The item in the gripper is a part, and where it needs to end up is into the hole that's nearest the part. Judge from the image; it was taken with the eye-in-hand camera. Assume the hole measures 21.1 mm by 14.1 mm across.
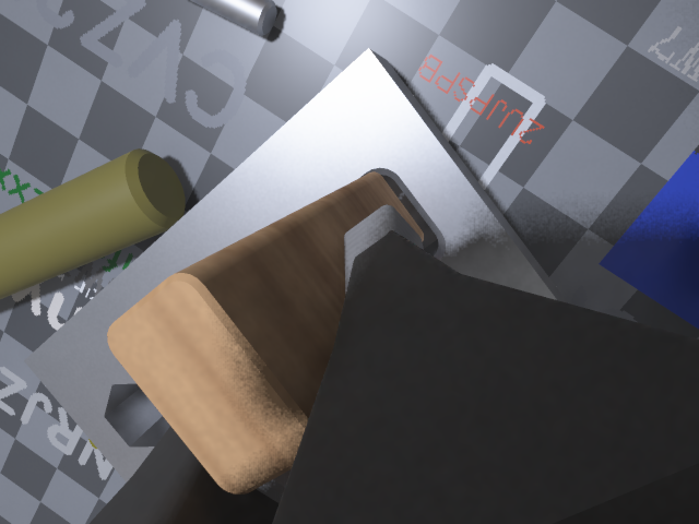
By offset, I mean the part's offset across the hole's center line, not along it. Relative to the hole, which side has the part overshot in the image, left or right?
Left

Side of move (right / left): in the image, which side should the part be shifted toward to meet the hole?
Right

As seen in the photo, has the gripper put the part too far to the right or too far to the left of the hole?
It has put it too far to the left.

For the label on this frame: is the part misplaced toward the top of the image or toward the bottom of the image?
Top
